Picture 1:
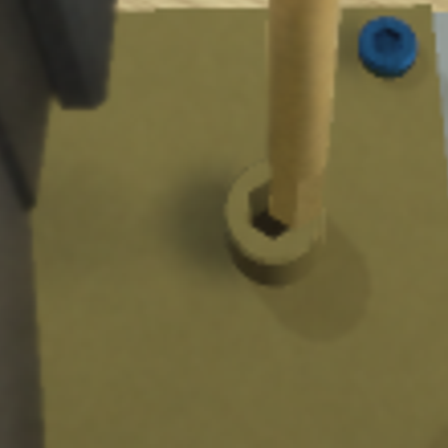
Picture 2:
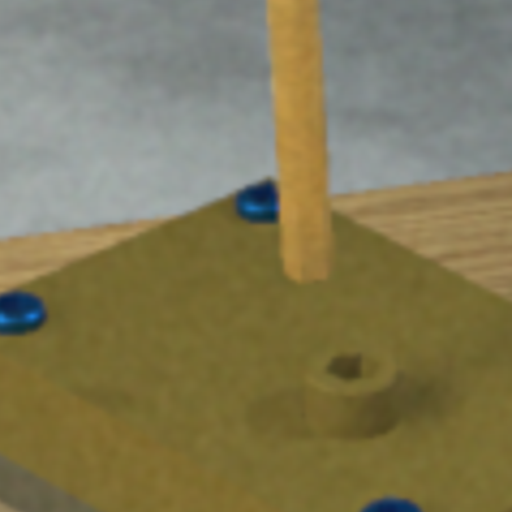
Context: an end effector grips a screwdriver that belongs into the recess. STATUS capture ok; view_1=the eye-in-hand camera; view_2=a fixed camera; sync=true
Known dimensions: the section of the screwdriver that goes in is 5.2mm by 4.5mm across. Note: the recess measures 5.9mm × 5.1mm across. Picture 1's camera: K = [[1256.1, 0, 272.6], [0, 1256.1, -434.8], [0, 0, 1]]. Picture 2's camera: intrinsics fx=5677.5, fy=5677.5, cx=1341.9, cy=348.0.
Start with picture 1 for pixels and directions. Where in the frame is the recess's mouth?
(273, 207)
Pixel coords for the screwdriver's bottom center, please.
(295, 200)
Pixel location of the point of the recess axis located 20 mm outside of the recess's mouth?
(264, 111)
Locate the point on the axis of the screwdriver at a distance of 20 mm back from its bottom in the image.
(300, 93)
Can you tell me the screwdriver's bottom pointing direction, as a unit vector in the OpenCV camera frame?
[-0.01, 0.76, 0.65]
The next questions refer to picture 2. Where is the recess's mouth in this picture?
(352, 367)
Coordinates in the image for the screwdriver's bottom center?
(309, 272)
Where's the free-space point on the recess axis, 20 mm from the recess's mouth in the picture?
(350, 198)
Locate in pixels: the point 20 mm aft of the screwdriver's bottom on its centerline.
(299, 104)
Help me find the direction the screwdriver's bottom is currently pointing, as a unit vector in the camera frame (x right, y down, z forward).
[-0.05, 0.84, 0.53]
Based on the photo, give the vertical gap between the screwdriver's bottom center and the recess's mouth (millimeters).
10.7 mm
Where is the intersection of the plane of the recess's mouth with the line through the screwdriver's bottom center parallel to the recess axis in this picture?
(310, 361)
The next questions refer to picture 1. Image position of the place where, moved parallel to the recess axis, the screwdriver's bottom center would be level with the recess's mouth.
(298, 248)
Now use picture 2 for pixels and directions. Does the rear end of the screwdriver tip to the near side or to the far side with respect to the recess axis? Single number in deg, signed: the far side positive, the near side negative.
-2
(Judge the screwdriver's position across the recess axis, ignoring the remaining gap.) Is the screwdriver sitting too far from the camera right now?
Yes
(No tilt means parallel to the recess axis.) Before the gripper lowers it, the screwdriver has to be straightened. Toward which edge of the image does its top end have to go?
Right
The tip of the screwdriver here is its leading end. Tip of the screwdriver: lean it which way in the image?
Left
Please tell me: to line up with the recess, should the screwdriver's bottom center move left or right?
Right
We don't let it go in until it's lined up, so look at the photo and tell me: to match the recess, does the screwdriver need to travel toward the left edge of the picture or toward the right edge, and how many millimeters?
Toward the right edge, 4.3 mm
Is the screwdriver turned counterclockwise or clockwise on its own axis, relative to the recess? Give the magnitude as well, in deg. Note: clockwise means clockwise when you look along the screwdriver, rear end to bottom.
0°
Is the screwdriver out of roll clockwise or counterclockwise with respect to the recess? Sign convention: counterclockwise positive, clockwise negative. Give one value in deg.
0
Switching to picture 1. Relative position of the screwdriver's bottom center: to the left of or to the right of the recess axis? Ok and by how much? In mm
Right, 2.0 mm
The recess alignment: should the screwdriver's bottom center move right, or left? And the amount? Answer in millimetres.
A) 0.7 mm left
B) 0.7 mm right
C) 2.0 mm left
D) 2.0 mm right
C
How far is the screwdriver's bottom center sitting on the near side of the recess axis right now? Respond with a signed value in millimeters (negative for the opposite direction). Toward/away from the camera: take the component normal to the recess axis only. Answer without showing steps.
3.9
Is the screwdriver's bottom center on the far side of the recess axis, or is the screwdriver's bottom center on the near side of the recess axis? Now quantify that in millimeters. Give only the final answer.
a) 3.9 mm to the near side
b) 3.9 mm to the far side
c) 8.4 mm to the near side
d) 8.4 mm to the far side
a
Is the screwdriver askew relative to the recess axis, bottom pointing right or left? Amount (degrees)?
Left, 3°
